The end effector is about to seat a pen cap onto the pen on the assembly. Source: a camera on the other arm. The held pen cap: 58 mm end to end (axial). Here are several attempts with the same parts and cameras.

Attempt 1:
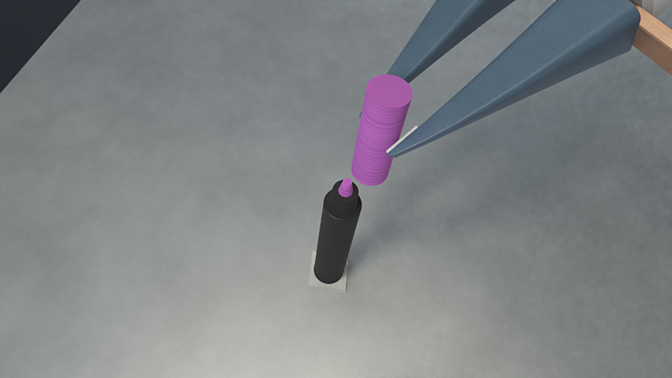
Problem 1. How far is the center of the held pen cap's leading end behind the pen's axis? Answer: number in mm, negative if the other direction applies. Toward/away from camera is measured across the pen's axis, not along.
10.2
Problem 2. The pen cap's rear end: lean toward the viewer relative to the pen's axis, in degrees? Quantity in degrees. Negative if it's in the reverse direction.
-1.0
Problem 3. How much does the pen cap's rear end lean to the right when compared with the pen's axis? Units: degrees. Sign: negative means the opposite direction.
-0.9
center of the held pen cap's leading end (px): (369, 170)
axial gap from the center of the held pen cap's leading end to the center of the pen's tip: 0.4 mm

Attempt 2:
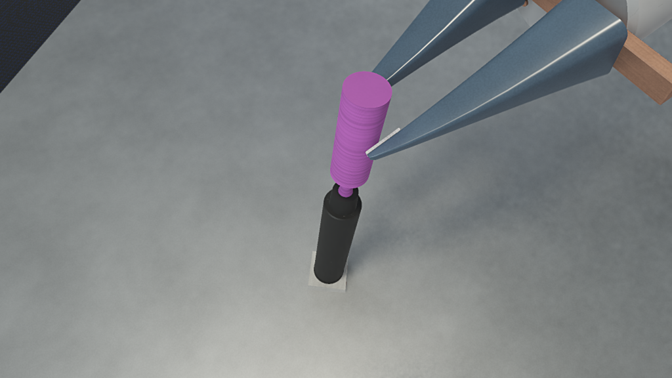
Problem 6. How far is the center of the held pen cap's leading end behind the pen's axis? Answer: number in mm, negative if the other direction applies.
0.0
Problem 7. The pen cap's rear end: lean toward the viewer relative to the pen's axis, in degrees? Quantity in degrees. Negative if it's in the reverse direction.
0.0
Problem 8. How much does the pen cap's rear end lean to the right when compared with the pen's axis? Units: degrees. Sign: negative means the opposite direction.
0.0
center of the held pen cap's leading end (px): (349, 171)
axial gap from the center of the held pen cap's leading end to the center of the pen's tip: 9.3 mm

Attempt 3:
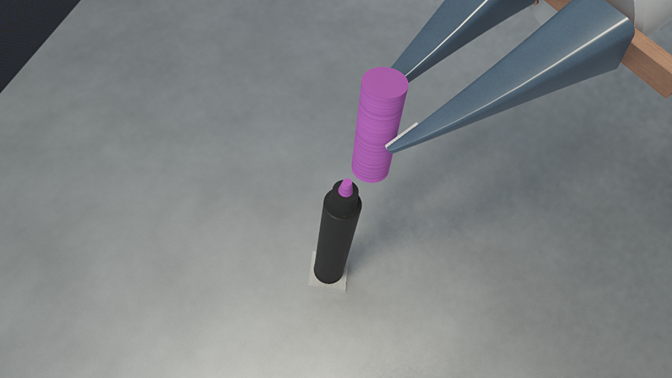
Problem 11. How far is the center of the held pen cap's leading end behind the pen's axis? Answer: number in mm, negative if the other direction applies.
9.9
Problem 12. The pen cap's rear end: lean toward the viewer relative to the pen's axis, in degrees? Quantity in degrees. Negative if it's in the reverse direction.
-3.0
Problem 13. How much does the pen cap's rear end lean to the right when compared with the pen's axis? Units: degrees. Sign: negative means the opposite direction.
-3.5
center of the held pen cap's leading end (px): (370, 168)
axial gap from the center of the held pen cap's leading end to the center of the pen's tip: 3.0 mm

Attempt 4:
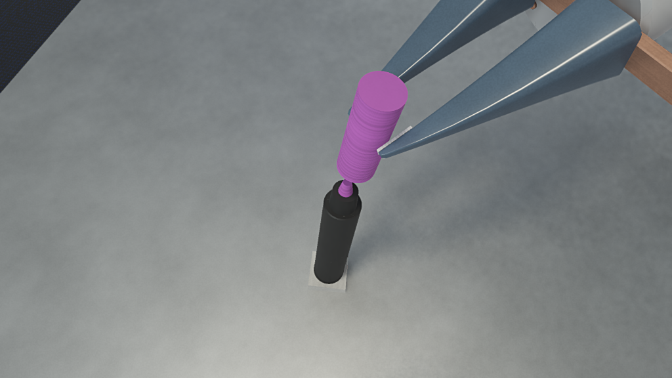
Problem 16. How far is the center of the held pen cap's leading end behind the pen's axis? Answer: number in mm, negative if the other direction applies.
2.2
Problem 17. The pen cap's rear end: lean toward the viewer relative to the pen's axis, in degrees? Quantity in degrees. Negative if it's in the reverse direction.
4.2
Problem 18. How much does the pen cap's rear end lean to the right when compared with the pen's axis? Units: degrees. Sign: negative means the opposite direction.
3.5
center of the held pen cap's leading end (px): (356, 165)
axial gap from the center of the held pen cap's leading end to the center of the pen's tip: 12.4 mm

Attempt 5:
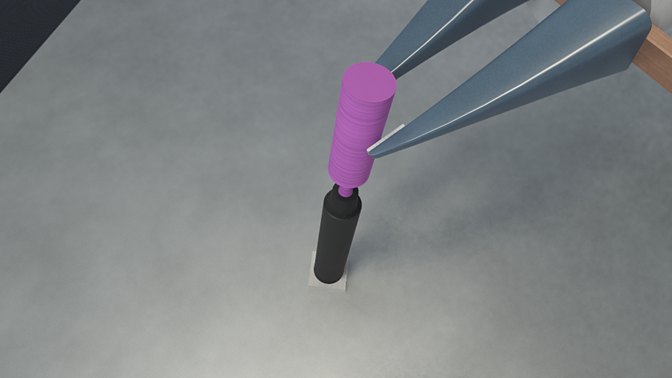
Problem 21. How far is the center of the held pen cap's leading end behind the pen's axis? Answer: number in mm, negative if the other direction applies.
-8.1
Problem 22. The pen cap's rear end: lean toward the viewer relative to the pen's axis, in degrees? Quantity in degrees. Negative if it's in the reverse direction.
0.8
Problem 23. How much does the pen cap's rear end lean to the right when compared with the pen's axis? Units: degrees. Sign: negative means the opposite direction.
0.8
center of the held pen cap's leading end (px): (348, 170)
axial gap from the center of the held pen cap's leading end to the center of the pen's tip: 22.0 mm

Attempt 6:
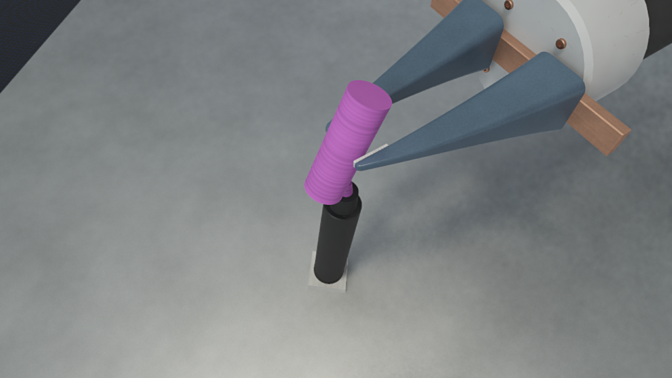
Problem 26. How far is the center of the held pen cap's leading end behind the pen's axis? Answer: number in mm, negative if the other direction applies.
-11.6
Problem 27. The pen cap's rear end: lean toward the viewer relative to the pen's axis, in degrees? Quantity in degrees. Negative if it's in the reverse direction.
-15.2
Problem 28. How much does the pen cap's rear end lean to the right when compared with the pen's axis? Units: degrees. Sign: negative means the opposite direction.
13.0
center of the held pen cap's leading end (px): (323, 189)
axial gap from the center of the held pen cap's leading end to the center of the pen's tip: 6.8 mm

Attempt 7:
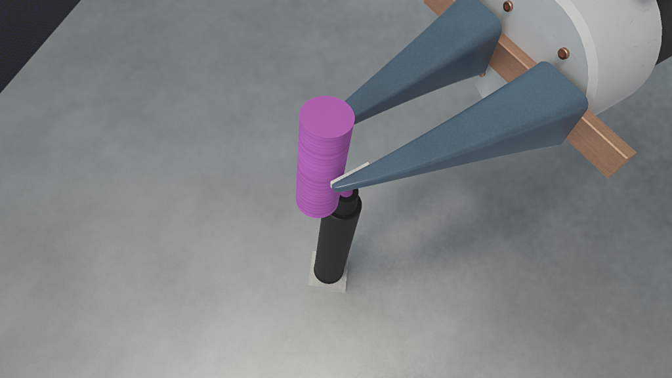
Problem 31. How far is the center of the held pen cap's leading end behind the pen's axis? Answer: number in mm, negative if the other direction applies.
-22.7
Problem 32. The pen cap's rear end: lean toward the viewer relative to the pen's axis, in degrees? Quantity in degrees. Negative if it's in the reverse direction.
0.0
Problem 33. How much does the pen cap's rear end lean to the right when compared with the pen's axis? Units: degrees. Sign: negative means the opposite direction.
0.0
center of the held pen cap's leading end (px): (317, 199)
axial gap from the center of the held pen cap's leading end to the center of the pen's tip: 15.3 mm

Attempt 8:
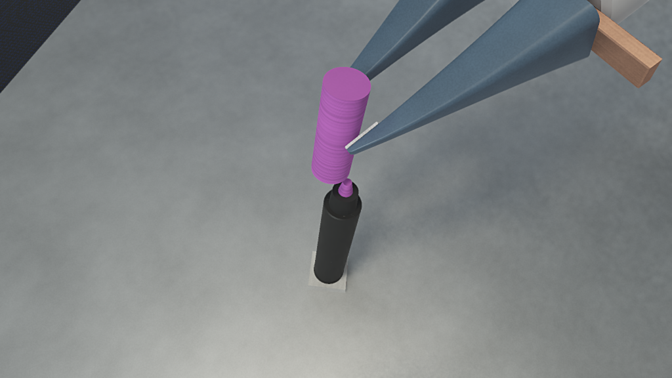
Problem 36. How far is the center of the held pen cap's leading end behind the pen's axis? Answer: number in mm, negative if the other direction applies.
2.4
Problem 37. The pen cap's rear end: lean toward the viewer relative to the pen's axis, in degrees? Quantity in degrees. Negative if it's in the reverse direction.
-2.4
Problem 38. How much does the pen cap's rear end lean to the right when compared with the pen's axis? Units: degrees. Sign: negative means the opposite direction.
1.4
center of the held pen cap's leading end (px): (330, 168)
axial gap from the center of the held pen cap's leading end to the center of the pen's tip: 5.8 mm
